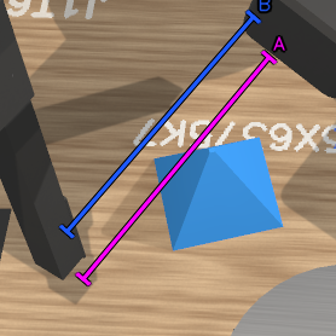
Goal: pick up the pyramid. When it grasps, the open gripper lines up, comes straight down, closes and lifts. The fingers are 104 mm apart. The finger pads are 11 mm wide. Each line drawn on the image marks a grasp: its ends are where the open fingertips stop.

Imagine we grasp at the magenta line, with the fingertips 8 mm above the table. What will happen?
It slips out of the fingers as they lift.
